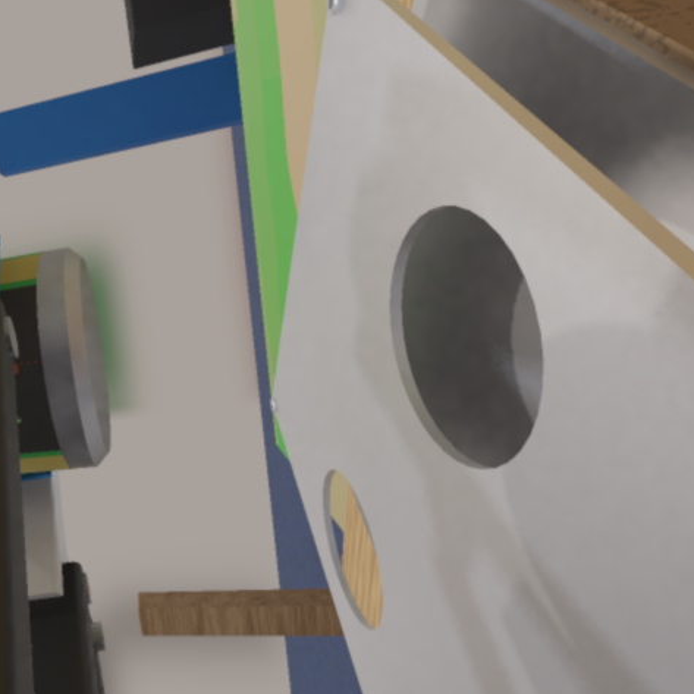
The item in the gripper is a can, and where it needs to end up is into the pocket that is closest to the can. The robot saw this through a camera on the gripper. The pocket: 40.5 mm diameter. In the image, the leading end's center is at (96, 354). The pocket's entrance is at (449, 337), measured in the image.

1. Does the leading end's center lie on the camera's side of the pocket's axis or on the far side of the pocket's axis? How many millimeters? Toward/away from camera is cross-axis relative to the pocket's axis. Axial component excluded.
camera's side, 7.3 mm
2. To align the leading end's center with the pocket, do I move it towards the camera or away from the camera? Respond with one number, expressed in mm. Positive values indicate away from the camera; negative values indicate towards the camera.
7.3
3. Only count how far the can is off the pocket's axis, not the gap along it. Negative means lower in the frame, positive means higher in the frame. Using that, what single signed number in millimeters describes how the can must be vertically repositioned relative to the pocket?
-4.4 mm
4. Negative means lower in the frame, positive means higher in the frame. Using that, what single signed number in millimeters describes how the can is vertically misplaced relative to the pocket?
+4.4 mm
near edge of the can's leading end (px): (86, 353)
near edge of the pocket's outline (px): (540, 330)
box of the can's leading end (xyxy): [79, 257, 110, 452]
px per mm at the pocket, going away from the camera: 3.5
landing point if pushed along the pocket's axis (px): (472, 305)
